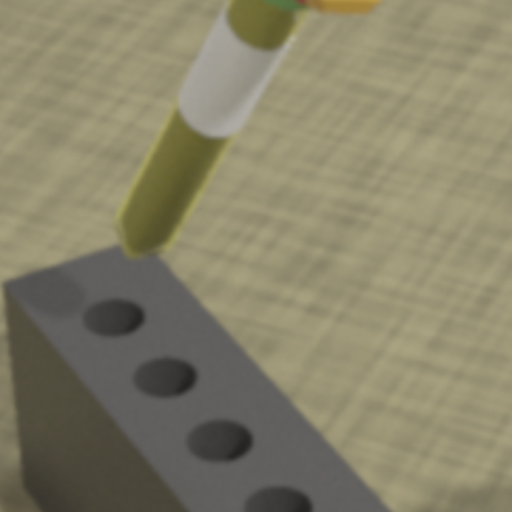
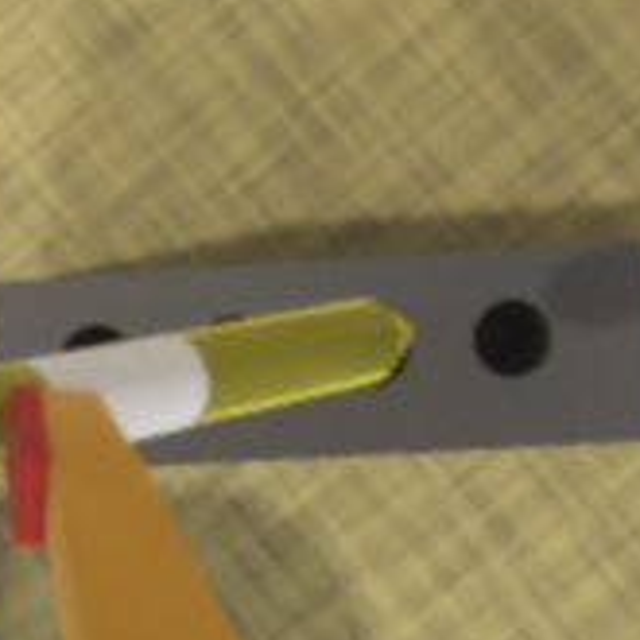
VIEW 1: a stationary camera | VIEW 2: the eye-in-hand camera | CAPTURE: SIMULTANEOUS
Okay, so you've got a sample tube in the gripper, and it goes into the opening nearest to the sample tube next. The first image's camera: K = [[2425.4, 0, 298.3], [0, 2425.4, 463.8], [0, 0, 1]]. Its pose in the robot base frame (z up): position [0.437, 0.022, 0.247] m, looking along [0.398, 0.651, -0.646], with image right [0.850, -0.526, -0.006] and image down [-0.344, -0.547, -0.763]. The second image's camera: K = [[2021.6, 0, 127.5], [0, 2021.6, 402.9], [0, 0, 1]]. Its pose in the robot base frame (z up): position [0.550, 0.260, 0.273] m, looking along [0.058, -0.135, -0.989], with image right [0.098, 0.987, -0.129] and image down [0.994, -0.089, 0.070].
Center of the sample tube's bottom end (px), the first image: [132, 252]
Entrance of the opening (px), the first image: [165, 377]
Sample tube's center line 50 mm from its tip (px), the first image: [237, 61]
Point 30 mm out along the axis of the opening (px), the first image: [155, 196]
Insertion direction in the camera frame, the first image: [0.01, 0.76, 0.65]
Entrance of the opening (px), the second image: [371, 346]
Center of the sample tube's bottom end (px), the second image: [404, 332]
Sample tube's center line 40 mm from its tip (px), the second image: [168, 382]
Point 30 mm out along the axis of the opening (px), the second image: [368, 359]
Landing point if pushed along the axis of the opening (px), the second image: [403, 326]
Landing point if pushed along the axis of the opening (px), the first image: [139, 367]
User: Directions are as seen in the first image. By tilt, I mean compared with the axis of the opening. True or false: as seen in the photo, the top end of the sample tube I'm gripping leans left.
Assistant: False
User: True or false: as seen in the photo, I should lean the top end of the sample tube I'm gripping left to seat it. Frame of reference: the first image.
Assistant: True
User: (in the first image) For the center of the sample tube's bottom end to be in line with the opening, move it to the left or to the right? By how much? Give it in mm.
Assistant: Right, 3.5 mm
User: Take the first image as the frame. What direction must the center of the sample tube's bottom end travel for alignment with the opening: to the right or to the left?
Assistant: Right
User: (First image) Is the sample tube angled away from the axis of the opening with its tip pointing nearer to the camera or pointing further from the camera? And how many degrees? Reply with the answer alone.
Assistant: Further, 29 deg
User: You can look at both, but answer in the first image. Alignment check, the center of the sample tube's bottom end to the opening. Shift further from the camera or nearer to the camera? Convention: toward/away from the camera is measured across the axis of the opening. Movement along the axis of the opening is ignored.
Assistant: Nearer
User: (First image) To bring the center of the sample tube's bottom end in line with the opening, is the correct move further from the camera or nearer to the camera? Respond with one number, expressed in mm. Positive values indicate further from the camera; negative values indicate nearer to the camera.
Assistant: -2.5
